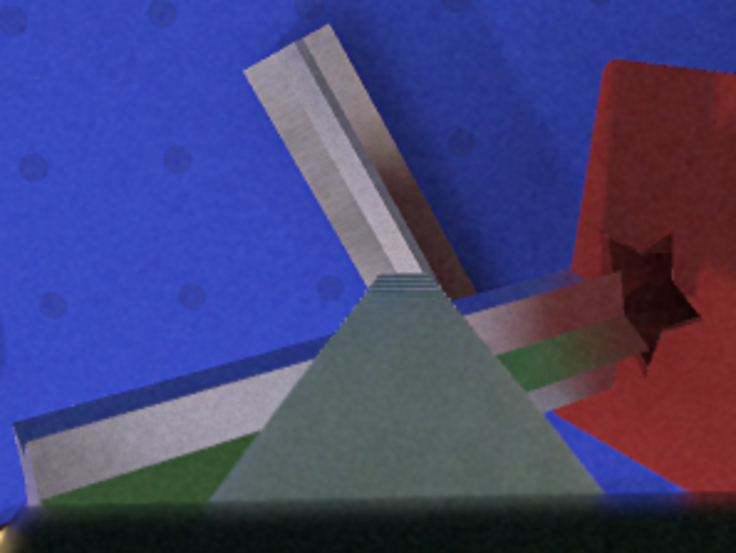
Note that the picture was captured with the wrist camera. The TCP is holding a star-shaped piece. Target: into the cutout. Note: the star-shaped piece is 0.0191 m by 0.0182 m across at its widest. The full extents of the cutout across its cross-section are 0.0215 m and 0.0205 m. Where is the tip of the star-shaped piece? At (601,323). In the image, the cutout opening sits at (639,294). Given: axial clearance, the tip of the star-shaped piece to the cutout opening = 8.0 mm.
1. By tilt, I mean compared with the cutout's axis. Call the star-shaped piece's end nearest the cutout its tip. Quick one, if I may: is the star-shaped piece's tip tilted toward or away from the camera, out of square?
Toward
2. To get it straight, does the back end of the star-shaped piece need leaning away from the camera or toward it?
Toward the camera
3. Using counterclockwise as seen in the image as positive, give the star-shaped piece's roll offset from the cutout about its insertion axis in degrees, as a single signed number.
-4
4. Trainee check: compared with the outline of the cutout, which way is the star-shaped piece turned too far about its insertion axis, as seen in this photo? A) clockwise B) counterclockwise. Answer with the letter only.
A
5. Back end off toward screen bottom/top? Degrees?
Toward screen bottom, 10°
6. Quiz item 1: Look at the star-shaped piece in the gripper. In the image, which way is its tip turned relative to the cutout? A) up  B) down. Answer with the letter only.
A
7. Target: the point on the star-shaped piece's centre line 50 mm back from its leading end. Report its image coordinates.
(295,421)
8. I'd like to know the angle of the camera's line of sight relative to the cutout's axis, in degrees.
43°
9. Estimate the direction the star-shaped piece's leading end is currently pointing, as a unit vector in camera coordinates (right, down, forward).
[0.85, -0.20, 0.48]
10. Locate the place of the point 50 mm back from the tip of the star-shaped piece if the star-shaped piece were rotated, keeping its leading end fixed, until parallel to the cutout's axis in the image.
(301,351)
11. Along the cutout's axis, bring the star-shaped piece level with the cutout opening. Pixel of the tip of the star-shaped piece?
(639,319)
